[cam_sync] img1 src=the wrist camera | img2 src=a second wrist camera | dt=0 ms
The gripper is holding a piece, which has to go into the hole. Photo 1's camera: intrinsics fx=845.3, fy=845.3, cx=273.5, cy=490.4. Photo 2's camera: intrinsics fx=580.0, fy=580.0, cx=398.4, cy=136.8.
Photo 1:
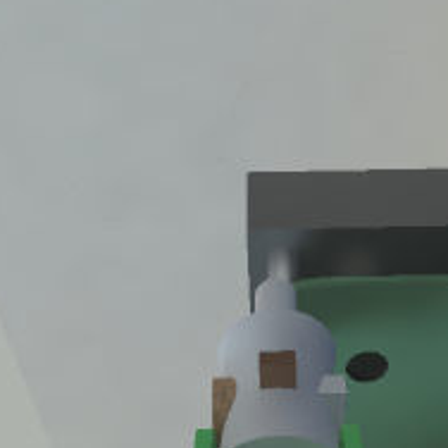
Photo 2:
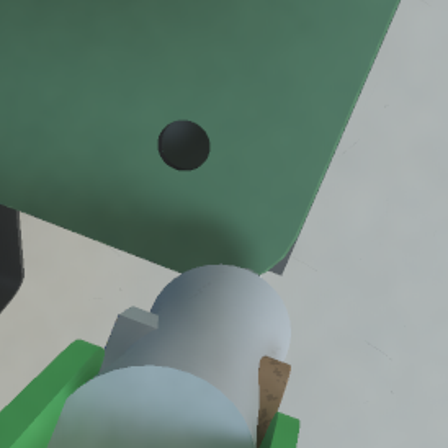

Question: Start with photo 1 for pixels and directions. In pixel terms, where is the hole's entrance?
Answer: (367, 367)
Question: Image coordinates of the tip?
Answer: (275, 293)
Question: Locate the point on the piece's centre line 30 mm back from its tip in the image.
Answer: (278, 441)
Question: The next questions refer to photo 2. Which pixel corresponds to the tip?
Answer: (243, 288)
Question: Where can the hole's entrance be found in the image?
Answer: (183, 145)
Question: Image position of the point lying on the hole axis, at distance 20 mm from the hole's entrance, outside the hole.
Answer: (124, 174)
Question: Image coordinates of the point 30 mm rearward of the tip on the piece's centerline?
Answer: (175, 415)
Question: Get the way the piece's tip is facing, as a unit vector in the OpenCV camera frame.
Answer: [-0.06, -0.13, 0.99]
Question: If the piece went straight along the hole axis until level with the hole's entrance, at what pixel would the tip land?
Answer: (243, 287)
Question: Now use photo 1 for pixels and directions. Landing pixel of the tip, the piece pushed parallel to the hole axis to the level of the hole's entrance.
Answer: (275, 293)
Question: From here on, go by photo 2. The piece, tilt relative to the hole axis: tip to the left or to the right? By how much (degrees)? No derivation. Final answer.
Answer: 0.0 degrees
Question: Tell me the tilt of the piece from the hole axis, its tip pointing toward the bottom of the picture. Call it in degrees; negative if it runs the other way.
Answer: 0.0
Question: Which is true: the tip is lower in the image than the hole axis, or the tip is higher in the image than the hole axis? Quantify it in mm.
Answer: Lower, 21 mm
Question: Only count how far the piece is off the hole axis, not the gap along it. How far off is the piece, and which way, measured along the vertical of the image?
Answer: 21 mm toward the bottom
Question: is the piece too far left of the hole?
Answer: no
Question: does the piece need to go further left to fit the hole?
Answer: yes
